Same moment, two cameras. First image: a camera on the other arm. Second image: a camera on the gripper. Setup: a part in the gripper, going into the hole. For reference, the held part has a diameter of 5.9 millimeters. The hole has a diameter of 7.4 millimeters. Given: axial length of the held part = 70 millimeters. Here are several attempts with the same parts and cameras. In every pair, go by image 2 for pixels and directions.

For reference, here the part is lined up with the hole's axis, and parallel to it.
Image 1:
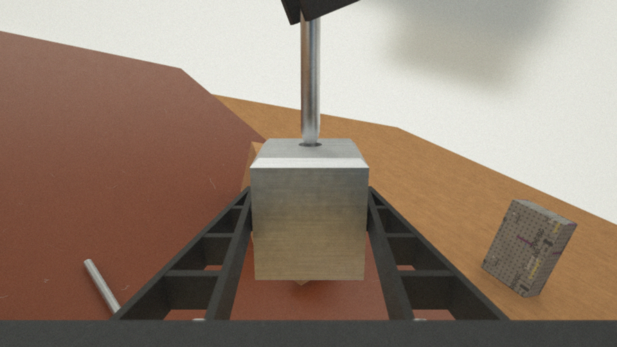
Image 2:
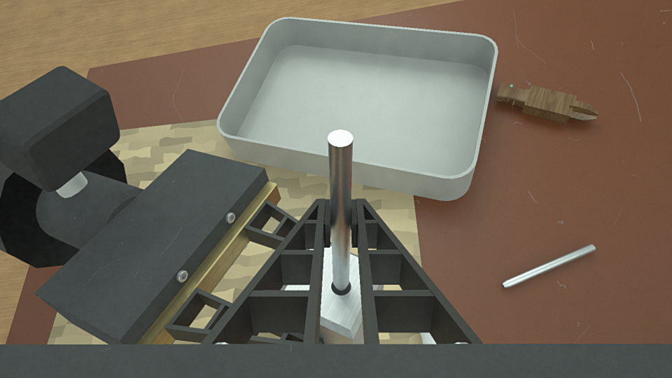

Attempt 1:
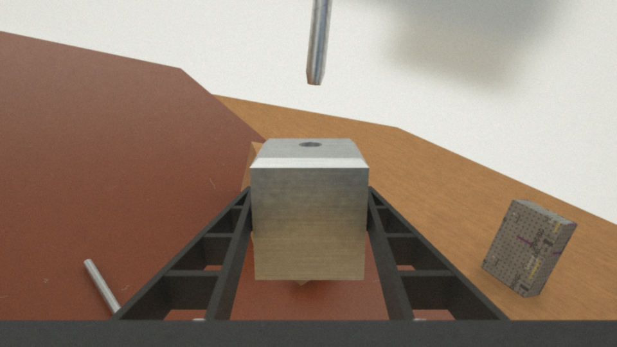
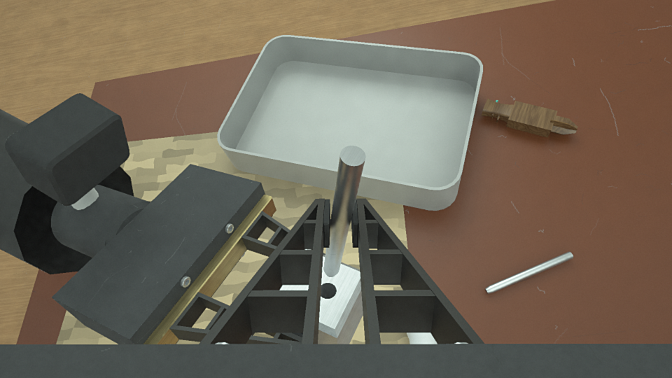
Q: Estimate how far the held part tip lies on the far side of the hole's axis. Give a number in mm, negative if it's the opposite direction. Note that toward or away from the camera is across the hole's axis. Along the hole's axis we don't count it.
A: -2.2
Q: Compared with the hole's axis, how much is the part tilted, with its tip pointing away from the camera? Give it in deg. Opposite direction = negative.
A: 10
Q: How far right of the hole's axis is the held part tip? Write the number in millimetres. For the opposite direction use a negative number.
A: 1.6
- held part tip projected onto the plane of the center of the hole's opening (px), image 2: [331, 295]
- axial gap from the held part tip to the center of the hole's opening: 18.0 mm
